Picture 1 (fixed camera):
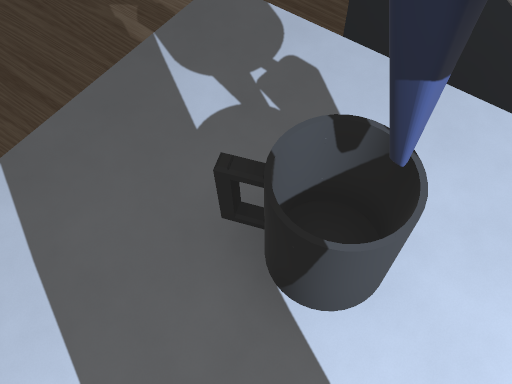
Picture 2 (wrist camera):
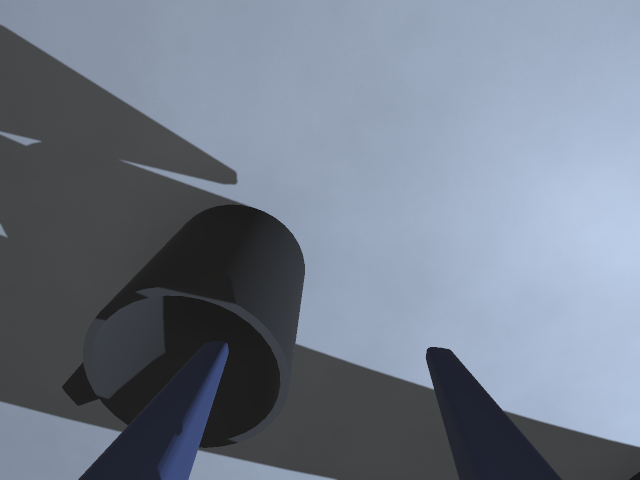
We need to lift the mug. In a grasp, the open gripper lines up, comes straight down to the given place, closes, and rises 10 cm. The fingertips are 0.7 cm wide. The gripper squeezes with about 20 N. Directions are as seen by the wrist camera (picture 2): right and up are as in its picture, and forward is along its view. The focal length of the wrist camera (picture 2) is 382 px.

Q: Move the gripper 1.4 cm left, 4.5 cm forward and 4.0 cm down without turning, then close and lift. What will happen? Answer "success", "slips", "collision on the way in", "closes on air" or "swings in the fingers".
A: collision on the way in

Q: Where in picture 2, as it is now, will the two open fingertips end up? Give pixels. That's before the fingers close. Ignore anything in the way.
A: (220, 408) and (366, 413)

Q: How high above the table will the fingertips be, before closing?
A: 7.0 cm

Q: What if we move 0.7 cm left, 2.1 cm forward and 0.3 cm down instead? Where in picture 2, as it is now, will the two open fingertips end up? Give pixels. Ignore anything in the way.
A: (222, 340) and (392, 344)

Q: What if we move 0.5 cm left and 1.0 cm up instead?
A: (213, 318) and (411, 323)

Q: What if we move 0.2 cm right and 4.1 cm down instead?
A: (234, 469) and (432, 476)

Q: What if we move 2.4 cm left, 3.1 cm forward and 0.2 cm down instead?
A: (188, 332) and (347, 336)
